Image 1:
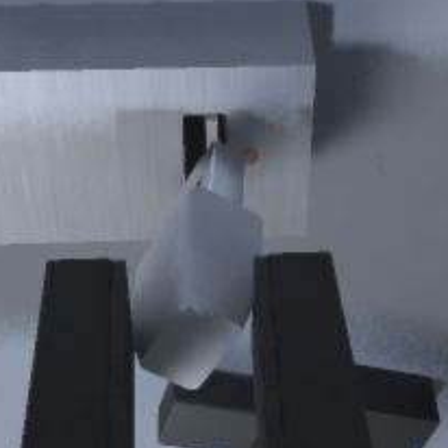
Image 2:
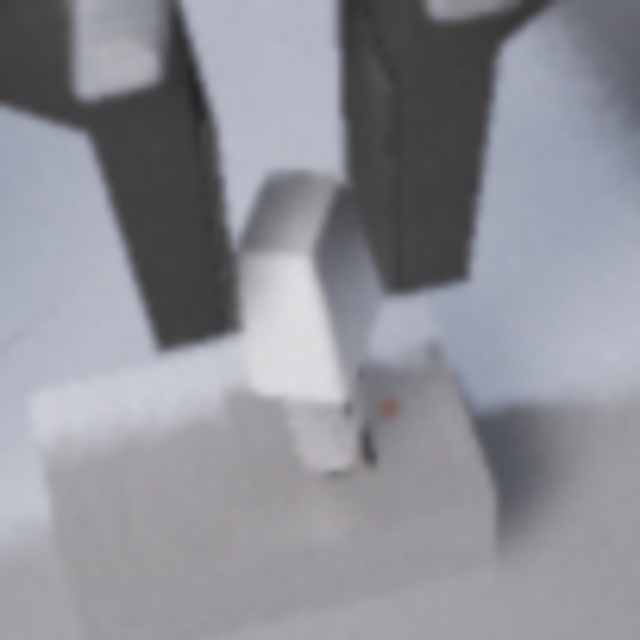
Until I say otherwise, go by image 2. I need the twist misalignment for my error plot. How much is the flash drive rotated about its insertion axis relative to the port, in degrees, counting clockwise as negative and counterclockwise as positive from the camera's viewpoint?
-30°
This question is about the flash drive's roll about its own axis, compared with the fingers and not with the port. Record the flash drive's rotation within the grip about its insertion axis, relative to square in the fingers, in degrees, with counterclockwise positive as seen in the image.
-30°
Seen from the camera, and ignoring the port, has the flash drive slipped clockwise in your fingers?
Yes
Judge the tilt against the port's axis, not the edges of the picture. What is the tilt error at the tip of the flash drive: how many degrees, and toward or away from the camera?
5° toward the camera
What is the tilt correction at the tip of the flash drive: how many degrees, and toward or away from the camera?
5° away from the camera
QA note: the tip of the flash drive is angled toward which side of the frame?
Right
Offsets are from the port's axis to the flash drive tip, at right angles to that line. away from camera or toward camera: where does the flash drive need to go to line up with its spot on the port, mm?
away from camera, 2 mm
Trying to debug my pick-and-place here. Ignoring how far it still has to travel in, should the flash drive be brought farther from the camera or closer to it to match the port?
Farther
